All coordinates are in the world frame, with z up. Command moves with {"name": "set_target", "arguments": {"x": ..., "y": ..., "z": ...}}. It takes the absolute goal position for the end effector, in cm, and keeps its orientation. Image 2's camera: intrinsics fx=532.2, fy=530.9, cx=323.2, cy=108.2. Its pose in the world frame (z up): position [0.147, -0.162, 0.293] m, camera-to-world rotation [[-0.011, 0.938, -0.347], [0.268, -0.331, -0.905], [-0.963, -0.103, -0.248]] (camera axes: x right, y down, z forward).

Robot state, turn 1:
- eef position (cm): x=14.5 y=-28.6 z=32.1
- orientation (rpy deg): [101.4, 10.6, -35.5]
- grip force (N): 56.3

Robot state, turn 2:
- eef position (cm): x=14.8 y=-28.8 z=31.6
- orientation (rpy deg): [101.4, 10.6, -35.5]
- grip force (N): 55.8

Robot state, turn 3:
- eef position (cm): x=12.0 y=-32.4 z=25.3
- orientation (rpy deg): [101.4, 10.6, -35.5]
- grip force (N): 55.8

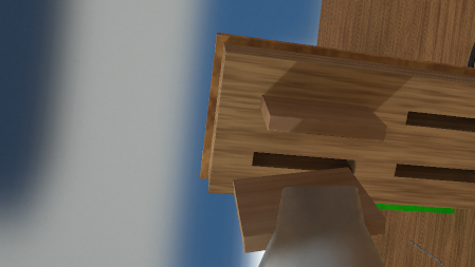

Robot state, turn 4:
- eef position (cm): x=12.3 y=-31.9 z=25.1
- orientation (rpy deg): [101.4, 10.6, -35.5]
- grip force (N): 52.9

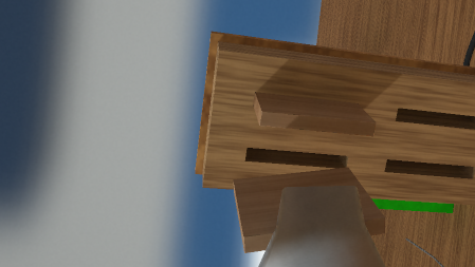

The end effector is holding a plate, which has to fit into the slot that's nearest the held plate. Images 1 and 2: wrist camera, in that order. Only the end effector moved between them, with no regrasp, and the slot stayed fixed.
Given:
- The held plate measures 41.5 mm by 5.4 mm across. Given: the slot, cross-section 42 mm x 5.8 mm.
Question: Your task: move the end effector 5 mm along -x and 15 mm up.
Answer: {"name": "set_target", "arguments": {"x": 11.8, "y": -31.9, "z": 26.6}}
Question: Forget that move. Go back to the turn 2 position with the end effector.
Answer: {"name": "set_target", "arguments": {"x": 14.8, "y": -28.8, "z": 31.6}}
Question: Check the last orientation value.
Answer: [101.4, 10.6, -35.5]
